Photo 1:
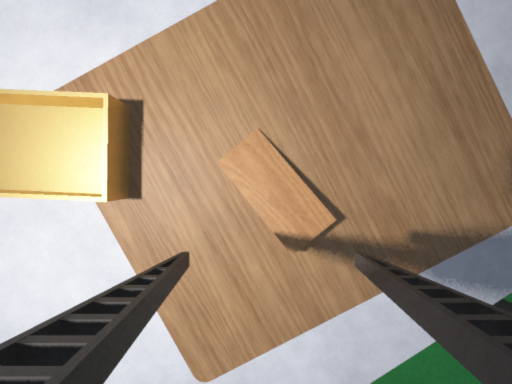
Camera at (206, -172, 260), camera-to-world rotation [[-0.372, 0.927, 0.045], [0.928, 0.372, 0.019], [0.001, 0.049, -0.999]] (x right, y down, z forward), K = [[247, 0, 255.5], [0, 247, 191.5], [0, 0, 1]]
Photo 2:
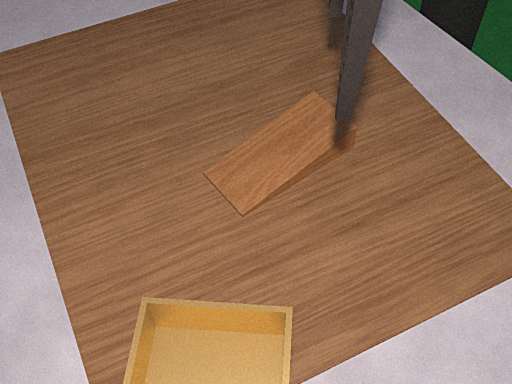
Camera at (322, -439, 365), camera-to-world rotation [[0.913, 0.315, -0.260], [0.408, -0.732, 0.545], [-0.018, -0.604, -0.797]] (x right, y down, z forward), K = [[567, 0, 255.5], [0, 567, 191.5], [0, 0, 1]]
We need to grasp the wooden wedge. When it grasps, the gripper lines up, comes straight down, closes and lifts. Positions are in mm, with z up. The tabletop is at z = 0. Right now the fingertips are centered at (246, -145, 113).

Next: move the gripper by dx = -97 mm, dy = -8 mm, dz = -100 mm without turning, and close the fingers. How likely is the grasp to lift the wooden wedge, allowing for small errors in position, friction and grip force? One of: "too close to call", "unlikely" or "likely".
unlikely
